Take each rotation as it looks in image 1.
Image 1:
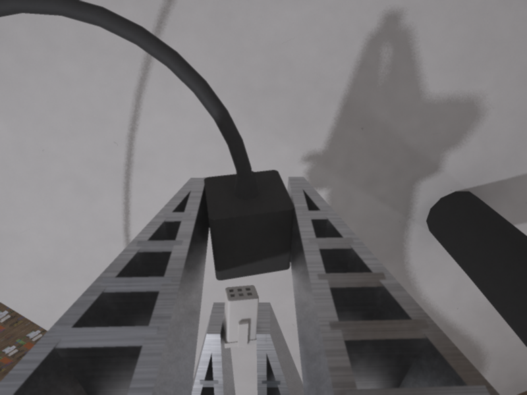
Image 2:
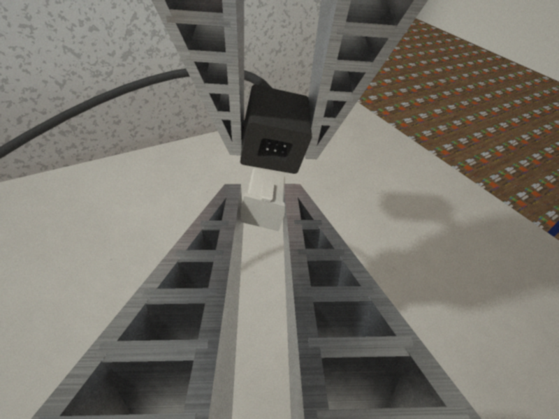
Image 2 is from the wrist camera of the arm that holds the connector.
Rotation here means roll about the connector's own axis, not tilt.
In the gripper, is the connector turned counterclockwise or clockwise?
Counterclockwise
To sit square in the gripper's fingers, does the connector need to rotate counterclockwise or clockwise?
Clockwise
